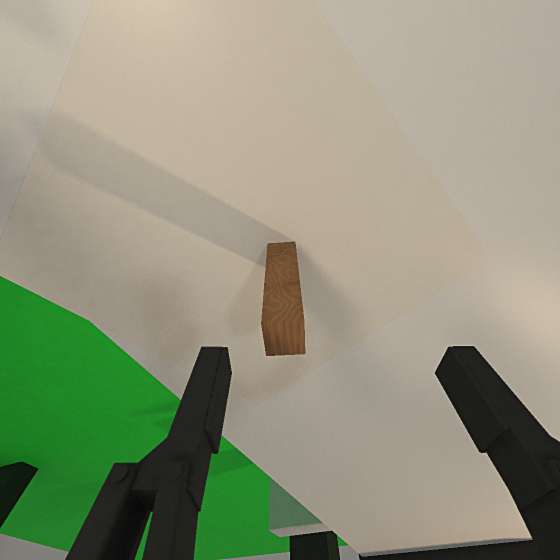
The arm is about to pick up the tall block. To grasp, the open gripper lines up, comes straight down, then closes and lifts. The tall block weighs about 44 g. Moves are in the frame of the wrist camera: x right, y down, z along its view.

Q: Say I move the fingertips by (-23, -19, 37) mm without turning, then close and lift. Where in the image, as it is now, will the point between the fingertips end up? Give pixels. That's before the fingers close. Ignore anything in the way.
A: (283, 309)

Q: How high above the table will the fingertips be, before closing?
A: 94 mm

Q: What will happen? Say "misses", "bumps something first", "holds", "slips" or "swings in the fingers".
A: holds
